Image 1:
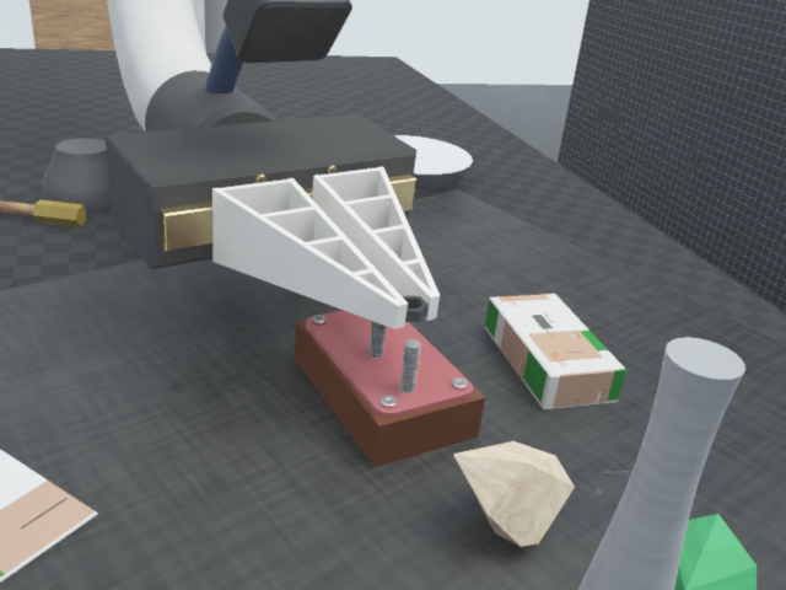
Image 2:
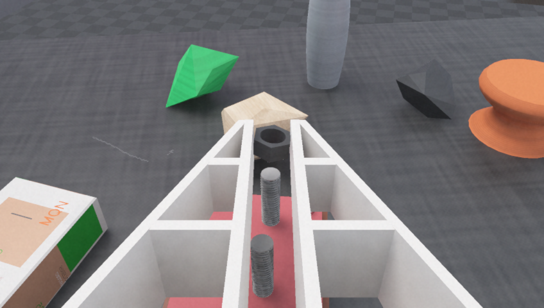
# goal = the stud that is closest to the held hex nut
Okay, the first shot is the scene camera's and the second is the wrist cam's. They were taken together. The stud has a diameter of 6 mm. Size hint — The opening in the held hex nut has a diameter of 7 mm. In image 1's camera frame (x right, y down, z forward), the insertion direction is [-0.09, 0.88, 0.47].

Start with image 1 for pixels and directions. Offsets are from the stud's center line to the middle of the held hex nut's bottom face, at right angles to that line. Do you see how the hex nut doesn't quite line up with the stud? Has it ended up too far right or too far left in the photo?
It's ended up too far left.
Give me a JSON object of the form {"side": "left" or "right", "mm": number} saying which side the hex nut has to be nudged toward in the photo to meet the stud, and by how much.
{"side": "right", "mm": 1.6}
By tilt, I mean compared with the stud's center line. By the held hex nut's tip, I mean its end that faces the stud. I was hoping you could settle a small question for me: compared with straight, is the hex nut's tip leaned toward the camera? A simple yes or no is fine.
No
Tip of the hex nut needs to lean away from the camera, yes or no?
No
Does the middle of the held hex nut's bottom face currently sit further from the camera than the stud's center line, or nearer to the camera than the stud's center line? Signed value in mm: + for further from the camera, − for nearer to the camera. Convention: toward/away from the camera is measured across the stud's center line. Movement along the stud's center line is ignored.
+1.8
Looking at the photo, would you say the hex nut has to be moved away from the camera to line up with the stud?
No
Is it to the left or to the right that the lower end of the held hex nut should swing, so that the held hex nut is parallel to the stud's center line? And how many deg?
Left, 3 degrees
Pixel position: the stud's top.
(412, 343)
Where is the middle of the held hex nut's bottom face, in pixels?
(411, 315)
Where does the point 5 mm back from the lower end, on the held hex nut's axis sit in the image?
(412, 303)
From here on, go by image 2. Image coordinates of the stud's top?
(270, 173)
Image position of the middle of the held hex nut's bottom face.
(270, 151)
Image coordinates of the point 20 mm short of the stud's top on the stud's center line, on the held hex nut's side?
(270, 117)
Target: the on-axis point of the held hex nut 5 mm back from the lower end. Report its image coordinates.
(272, 136)
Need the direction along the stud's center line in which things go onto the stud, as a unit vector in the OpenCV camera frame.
[0.00, 0.77, 0.64]
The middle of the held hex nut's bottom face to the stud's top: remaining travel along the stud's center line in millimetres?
10.6 mm
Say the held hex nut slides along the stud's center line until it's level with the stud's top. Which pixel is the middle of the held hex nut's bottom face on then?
(271, 179)
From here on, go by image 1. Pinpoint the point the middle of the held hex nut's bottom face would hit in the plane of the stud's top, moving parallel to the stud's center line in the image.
(408, 340)
